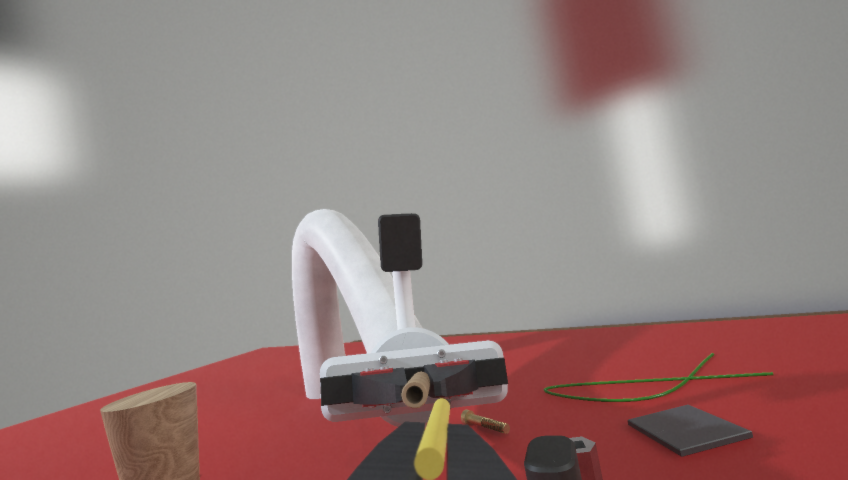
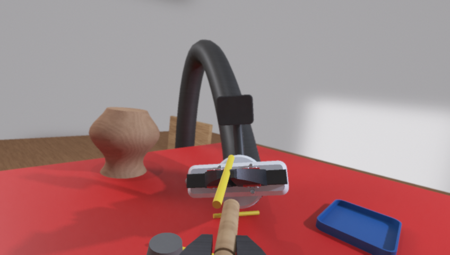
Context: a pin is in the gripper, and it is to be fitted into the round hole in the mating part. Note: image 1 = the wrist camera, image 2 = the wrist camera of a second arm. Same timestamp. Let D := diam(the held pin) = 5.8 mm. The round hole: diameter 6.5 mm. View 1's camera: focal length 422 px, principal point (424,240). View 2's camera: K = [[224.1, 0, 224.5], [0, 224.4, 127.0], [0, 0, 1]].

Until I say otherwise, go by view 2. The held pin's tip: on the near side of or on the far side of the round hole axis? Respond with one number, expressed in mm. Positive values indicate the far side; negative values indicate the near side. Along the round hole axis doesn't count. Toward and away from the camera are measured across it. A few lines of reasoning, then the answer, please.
Tip at (216,204), round hole at (231,205)
Gap along the axis ≈ 5.4 mm
Pushed straight in, it lands at (215,210)
Its miss has a component of 8.1 px to the far side
Scale that way ≈ 1.37 px/mm
Offset = 8.1 / 1.37 = 5.9 mm
So: +5.9
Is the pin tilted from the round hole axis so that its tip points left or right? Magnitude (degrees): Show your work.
Tip at (216,204)
50 mm back along its center line: (228,167)
If it were straight, that would be at (225,166)
The difference has a component of 2.7 px right
At about 1.18 px/mm, that's 2.7 / 1.18 = 2.3 mm
Its back end leans asin(2.3 / 50) = 3° that way, so its tip points left
So: Left, 3 degrees
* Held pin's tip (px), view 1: (441,407)
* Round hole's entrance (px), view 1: (414,394)
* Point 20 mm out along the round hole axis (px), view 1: (411,401)
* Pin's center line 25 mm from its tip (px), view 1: (438,420)
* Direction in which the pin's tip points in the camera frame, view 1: [0.08, 0.23, 0.97]
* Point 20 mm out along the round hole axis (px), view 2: (234,186)
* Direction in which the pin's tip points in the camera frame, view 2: [-0.16, 0.30, -0.94]
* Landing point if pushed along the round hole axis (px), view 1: (441,405)
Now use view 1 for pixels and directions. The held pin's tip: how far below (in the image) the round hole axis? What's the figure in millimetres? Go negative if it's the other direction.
+3.6
